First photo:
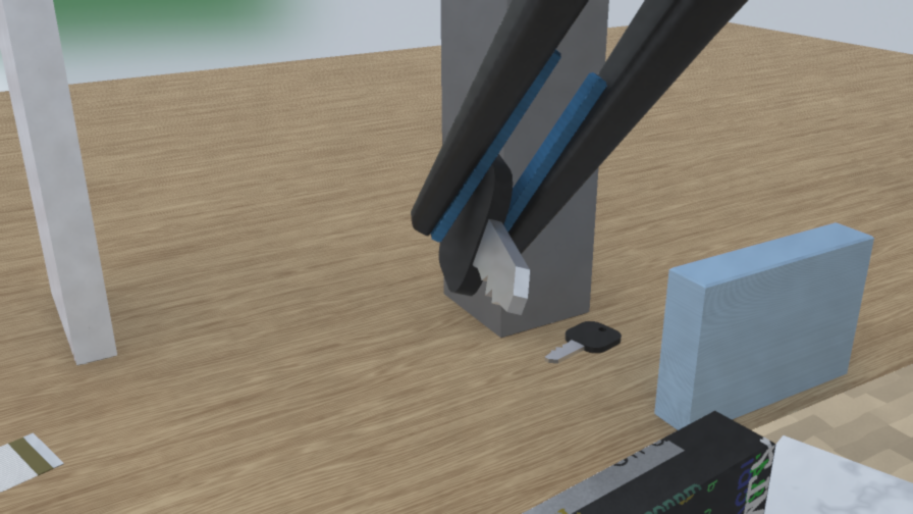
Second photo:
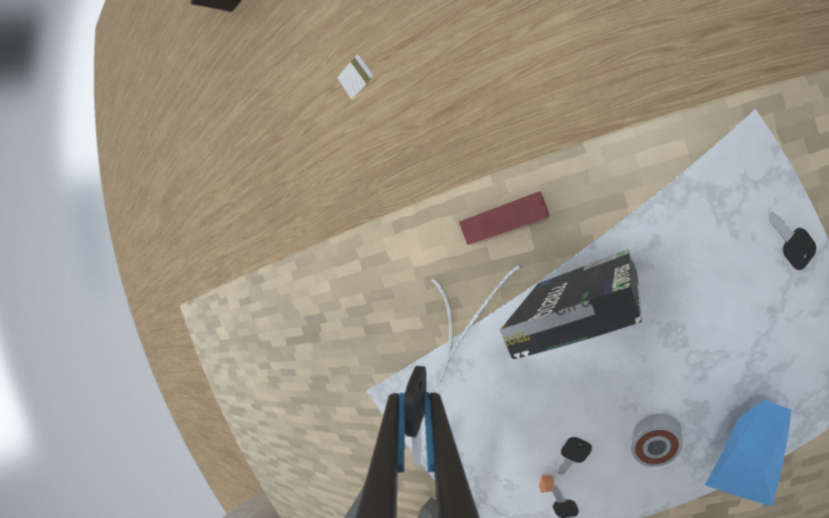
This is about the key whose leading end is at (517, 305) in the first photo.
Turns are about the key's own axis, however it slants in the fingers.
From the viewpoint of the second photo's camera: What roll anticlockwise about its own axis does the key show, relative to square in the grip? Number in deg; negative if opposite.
-13
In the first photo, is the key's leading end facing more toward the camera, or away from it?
Toward
